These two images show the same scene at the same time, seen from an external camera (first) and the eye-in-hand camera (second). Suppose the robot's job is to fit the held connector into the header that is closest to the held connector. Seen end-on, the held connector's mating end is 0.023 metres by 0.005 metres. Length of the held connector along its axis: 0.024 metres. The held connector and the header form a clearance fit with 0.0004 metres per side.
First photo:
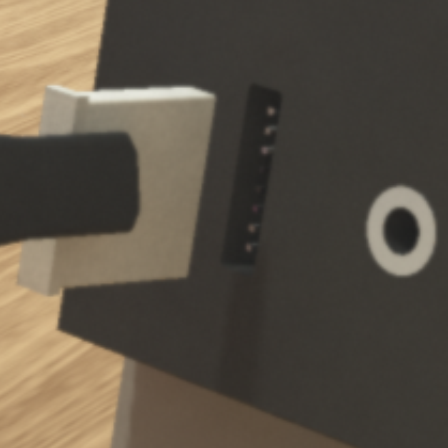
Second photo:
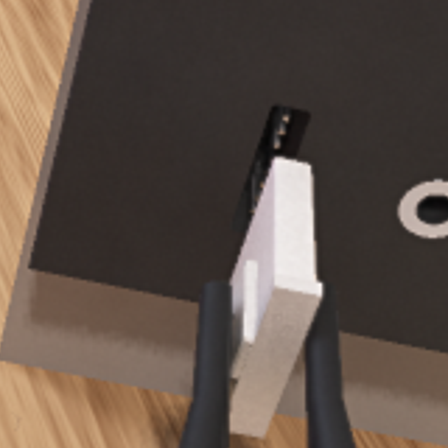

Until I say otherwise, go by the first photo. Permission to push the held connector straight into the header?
Yes. It's lined up and straight, so push it straight in.
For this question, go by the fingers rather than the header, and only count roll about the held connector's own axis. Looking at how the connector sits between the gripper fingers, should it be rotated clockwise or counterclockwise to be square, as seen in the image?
Counterclockwise
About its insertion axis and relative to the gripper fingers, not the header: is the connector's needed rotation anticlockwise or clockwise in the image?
anticlockwise
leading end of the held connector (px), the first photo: (188, 182)
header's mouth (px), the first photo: (251, 180)
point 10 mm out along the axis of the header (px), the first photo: (194, 183)
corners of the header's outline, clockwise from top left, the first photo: (249, 82), (283, 92), (252, 278), (220, 266)
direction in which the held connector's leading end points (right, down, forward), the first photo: [0.79, -0.08, 0.61]
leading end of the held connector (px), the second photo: (269, 225)
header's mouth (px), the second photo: (269, 173)
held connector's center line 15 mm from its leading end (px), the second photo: (269, 308)
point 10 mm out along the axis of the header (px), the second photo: (269, 220)
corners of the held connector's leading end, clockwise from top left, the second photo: (274, 155), (312, 163), (264, 289), (229, 282)
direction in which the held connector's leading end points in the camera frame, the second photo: [0.00, -0.50, 0.87]
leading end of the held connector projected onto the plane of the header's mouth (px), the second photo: (269, 171)
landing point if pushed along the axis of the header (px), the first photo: (251, 178)
